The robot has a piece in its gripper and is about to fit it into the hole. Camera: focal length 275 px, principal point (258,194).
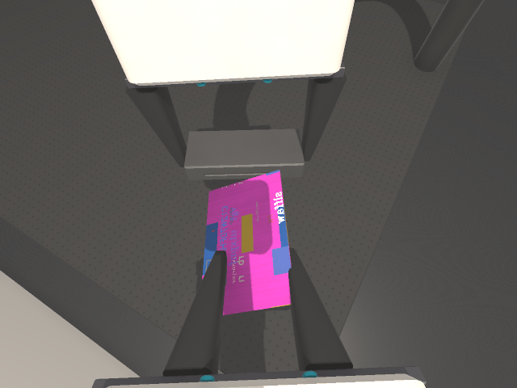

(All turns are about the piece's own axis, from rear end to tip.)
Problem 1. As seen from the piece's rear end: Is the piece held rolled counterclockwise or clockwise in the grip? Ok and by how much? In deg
Counterclockwise, 23°
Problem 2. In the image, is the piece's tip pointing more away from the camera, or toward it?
Away
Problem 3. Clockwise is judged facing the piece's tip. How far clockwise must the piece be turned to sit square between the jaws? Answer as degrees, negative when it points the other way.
-23
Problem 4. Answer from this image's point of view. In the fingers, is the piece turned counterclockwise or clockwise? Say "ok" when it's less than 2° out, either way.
Counterclockwise
